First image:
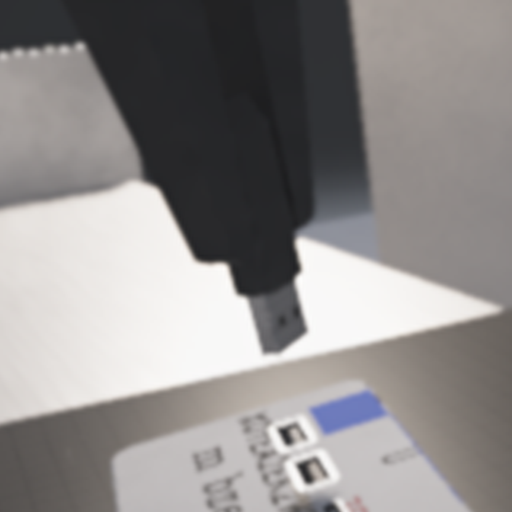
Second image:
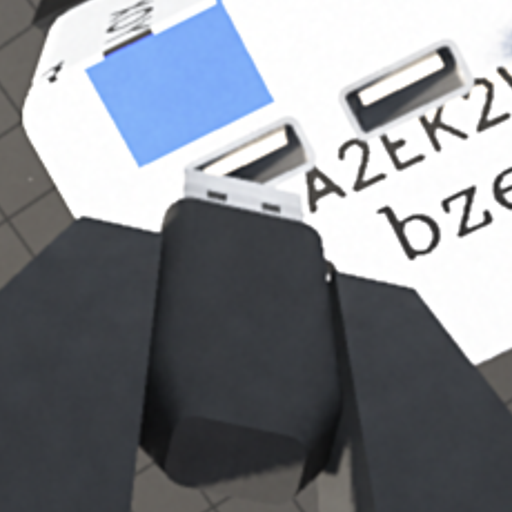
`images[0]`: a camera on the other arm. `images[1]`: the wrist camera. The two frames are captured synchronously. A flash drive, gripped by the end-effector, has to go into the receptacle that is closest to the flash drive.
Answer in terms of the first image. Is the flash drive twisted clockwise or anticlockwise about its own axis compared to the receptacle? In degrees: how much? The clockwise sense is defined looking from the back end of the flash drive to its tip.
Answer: 40.1° clockwise
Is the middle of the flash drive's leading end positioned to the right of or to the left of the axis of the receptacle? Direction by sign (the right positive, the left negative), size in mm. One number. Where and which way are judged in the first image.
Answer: 3.2
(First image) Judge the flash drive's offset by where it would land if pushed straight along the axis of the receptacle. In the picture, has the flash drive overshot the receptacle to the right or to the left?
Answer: It has overshot to the right.
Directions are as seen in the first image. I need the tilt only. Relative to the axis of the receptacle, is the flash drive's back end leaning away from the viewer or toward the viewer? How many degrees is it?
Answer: 2.1° away
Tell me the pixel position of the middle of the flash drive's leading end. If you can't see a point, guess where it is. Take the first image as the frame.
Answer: (286, 345)
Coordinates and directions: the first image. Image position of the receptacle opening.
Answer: (291, 434)
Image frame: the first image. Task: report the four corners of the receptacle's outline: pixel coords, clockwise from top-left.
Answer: (273, 427), (298, 419), (311, 441), (284, 449)
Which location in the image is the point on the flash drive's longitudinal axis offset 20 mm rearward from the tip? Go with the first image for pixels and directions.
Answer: (259, 244)
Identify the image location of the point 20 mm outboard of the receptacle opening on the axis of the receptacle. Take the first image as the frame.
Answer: (266, 337)
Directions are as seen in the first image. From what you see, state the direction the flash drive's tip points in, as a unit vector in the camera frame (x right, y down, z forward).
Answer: [0.20, 0.95, 0.26]
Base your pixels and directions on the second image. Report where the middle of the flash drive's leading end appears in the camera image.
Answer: (238, 200)
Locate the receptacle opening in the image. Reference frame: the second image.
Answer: (249, 166)
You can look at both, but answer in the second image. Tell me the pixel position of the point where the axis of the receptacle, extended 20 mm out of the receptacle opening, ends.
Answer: (255, 237)
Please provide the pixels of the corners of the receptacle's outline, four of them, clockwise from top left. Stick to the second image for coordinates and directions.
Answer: (186, 171), (290, 120), (311, 160), (208, 211)
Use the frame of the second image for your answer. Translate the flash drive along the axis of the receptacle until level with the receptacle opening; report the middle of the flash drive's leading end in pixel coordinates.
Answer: (234, 142)
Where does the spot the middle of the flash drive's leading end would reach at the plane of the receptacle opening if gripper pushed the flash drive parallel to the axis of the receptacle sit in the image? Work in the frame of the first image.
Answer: (308, 428)
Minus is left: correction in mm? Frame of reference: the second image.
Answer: 1.4 mm
